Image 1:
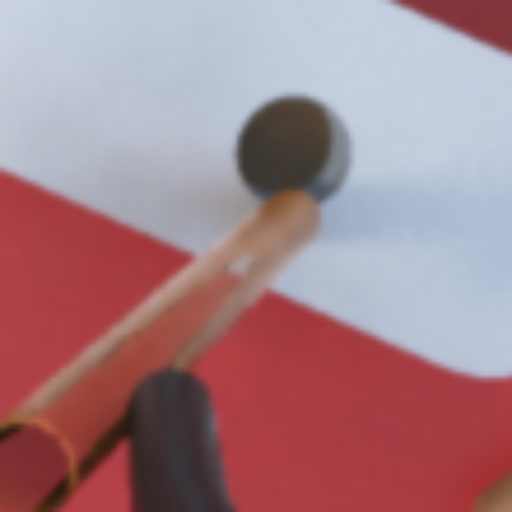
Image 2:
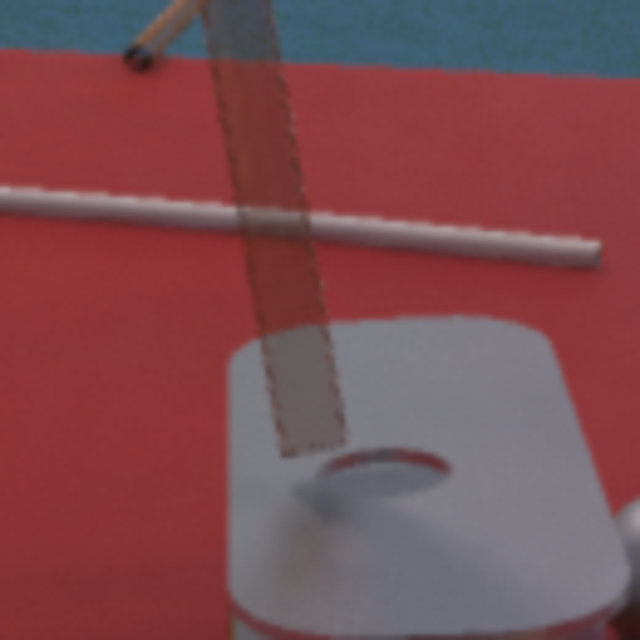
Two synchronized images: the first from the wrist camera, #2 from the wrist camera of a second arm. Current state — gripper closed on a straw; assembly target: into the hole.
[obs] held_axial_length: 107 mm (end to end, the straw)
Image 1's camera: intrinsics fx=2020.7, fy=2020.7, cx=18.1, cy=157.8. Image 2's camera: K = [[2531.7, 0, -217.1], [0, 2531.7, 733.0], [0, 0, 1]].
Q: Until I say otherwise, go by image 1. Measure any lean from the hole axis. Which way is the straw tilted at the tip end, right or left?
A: Right

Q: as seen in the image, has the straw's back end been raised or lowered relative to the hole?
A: it's been lowered.

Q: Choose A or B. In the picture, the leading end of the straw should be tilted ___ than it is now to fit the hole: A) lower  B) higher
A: A

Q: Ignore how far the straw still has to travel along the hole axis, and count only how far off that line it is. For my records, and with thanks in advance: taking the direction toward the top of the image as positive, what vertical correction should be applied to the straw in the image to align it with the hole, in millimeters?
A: +7.4 mm

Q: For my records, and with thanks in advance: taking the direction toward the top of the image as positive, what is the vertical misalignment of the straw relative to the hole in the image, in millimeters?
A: -7.4 mm
